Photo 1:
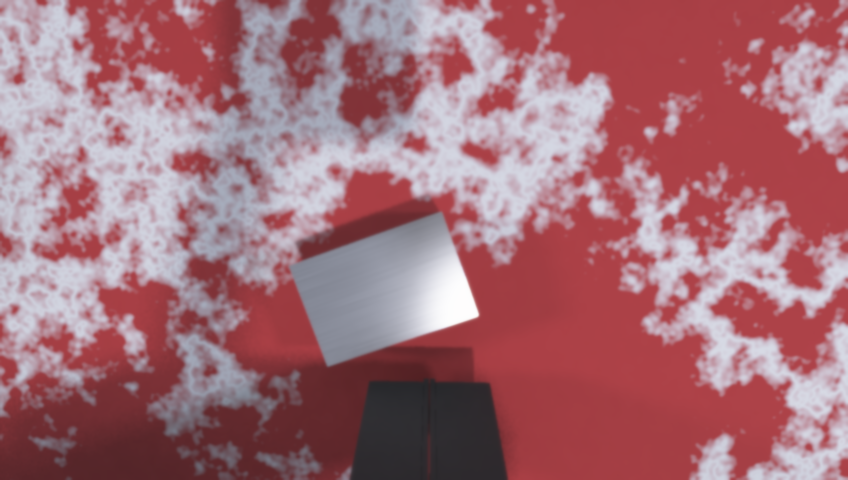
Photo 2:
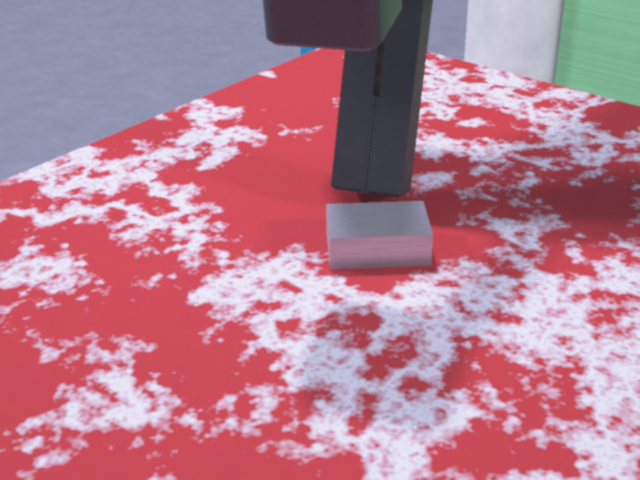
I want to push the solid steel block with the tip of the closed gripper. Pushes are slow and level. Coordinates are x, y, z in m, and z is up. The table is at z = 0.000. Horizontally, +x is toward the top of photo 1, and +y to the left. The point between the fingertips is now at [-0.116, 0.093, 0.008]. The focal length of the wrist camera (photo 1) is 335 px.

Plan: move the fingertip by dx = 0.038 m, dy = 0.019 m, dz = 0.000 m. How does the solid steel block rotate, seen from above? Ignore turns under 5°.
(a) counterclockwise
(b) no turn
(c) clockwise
c

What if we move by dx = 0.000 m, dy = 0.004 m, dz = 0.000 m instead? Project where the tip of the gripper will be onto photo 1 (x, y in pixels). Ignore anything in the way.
[412, 405]

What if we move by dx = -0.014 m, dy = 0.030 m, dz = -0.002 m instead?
[320, 449]

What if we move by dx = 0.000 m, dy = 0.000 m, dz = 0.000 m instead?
[428, 405]

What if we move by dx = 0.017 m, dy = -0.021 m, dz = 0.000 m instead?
[510, 342]

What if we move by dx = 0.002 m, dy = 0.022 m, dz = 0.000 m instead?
[343, 395]
